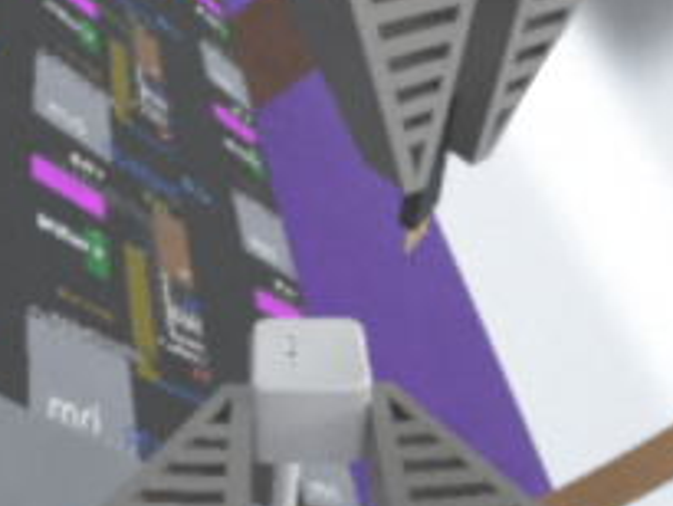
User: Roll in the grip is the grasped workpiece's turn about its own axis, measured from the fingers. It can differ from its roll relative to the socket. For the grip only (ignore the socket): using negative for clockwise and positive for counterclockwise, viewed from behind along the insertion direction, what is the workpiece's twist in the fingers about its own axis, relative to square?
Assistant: 23°
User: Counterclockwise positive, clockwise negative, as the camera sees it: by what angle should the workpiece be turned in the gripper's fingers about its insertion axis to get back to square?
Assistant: -23°
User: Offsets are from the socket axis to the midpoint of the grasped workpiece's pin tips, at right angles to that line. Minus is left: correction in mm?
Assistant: -20.8 mm
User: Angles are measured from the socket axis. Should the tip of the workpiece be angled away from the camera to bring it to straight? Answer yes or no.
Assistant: no
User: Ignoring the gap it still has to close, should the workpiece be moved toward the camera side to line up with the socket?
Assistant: Yes
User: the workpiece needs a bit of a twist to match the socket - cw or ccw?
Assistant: ccw
